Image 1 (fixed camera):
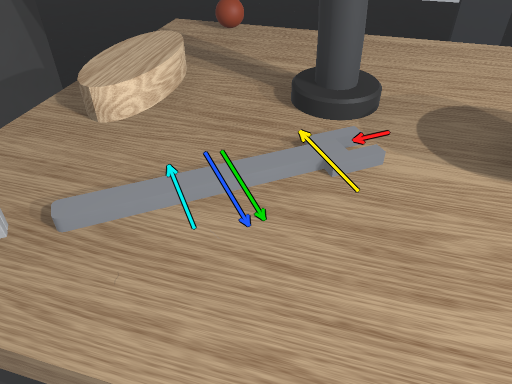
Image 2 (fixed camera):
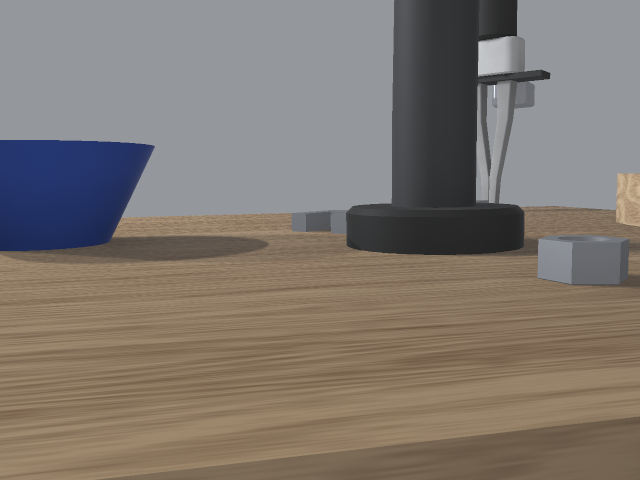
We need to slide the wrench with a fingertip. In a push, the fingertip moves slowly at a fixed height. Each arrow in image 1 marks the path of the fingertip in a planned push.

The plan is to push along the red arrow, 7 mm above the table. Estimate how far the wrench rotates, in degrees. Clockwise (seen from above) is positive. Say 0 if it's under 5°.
0

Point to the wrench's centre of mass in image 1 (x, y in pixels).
[243, 173]
